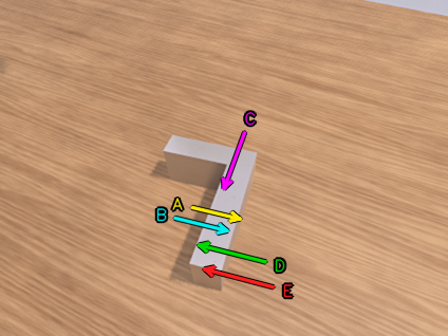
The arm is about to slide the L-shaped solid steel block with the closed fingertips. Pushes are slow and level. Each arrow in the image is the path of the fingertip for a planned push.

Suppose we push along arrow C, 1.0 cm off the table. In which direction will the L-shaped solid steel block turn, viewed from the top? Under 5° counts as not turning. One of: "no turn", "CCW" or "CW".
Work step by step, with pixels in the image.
The push goes from (244, 132) to (224, 188).
In the image, it goes mostly down.
The center of mass is at (217, 195). Projected to the push's height, it's at (218, 200).
The push's line passes through the center of mass.
Pushing down, through the center of mass, slides it with almost no turn.
Answer: no turn
